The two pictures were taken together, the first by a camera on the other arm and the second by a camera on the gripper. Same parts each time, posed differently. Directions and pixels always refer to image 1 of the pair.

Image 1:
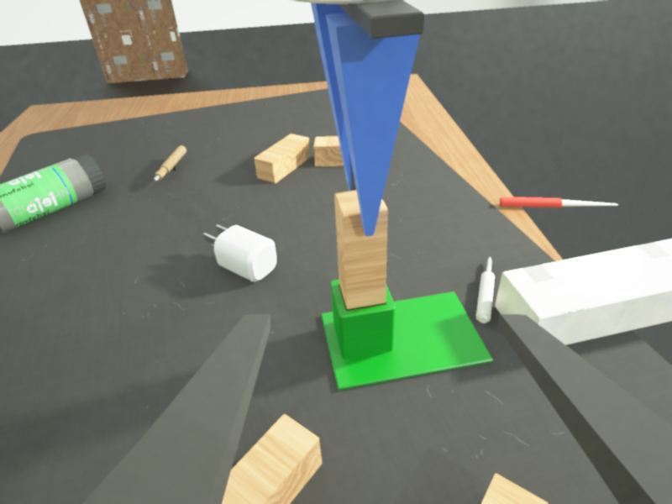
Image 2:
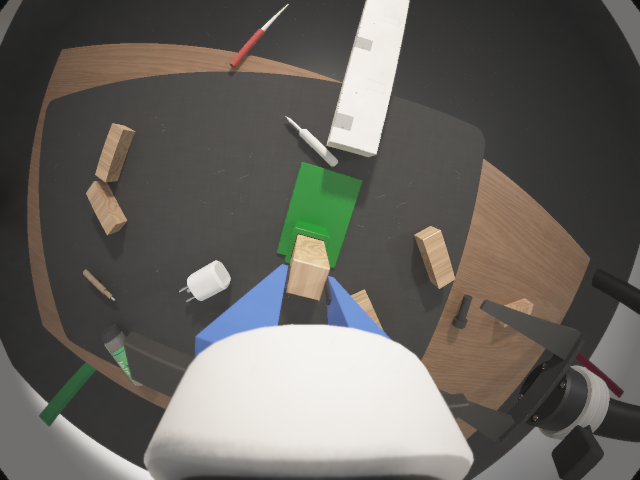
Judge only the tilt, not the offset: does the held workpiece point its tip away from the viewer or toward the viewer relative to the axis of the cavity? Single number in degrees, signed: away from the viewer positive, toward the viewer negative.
0.0

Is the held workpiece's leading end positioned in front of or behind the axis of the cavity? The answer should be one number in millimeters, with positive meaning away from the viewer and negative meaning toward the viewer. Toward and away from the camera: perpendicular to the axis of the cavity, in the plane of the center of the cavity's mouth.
0

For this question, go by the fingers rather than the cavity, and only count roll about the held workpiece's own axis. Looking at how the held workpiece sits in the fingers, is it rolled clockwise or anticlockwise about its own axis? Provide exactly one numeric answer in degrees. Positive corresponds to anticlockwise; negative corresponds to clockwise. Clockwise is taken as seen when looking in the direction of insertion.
0.0

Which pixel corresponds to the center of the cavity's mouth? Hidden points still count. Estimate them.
(361, 293)

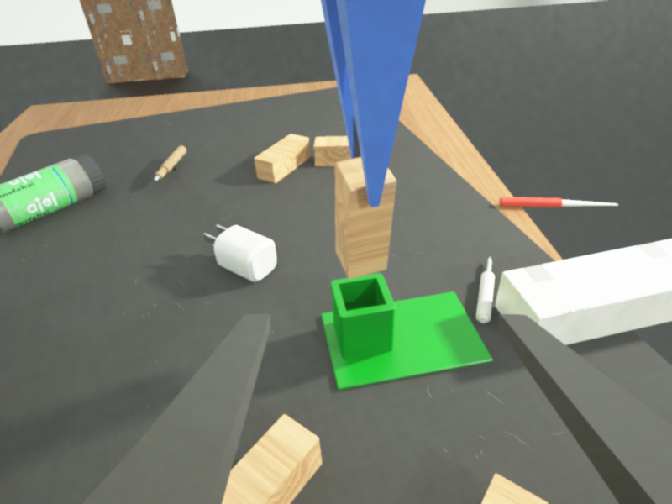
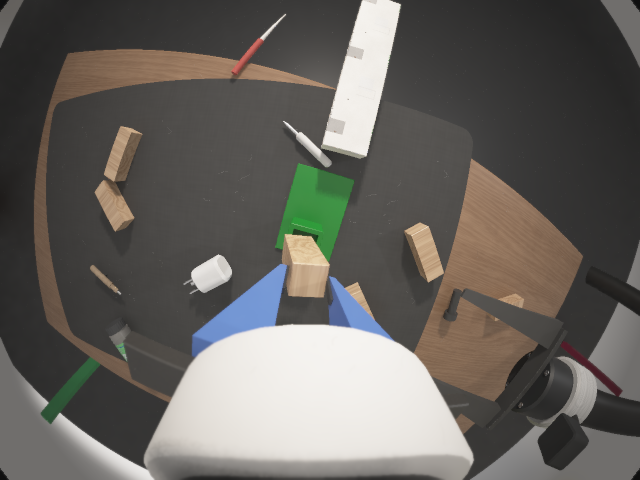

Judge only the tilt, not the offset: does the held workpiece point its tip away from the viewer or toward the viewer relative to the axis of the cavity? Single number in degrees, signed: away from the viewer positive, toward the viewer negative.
9.3

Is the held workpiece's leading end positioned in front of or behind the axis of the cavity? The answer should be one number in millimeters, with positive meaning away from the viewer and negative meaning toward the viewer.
5

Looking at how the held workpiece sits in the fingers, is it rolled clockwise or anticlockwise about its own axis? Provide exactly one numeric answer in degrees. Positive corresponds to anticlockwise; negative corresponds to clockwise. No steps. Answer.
7.7

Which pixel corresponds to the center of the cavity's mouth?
(361, 293)

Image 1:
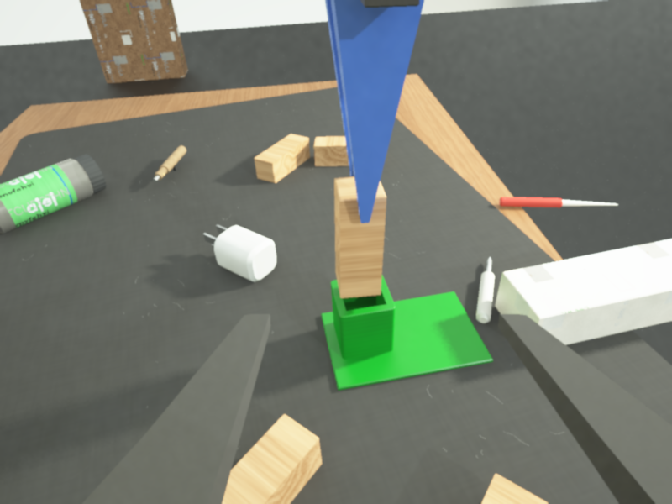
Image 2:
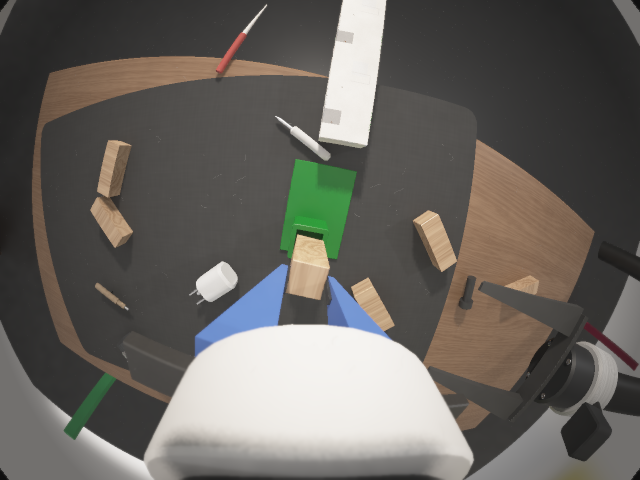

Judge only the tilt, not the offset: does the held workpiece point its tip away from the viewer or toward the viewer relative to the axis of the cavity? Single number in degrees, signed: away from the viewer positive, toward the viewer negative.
-0.5

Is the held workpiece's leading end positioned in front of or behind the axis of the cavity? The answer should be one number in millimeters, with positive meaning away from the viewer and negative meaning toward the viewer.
-1

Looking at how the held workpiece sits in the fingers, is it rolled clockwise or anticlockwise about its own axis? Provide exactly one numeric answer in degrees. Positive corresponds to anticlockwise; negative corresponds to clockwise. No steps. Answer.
1.6

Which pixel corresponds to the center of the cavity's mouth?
(361, 293)

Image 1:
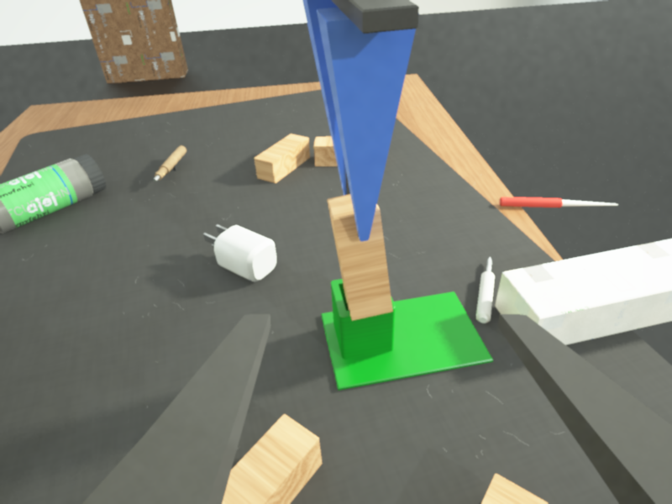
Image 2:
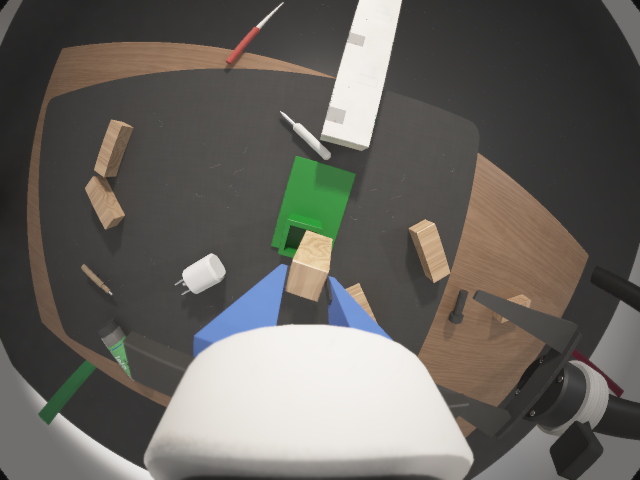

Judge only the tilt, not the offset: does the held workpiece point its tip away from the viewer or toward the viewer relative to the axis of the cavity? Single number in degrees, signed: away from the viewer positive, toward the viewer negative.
-4.5

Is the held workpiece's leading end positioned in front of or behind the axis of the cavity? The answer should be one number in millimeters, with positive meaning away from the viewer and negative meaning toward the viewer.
-12

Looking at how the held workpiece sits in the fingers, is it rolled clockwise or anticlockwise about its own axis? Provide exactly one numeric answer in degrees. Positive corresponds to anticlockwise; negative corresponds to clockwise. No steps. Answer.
-1.6

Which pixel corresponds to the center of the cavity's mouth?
(361, 293)

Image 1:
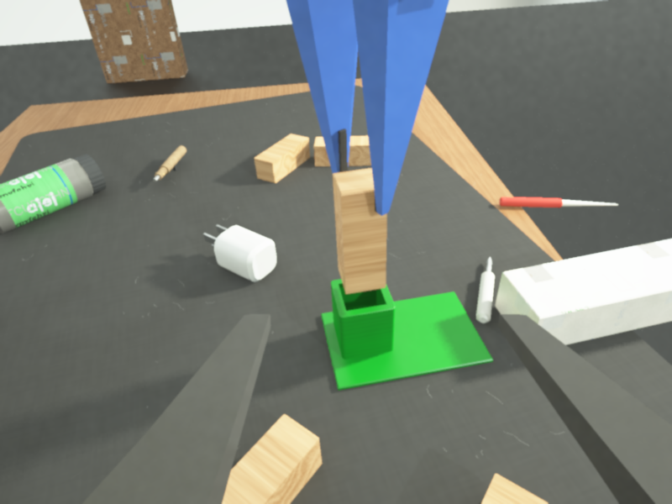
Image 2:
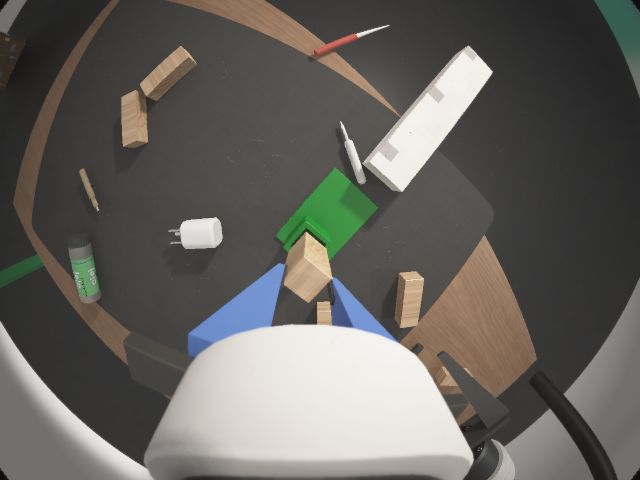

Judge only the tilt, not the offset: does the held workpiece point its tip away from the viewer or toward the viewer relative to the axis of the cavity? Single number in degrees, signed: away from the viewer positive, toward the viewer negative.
-0.1

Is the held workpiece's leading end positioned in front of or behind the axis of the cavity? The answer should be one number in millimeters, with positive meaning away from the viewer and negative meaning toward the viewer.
0

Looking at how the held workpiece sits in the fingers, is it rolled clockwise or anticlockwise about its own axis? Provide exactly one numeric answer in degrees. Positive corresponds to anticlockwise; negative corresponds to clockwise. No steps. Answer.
-25.0

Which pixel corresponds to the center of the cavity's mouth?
(361, 293)
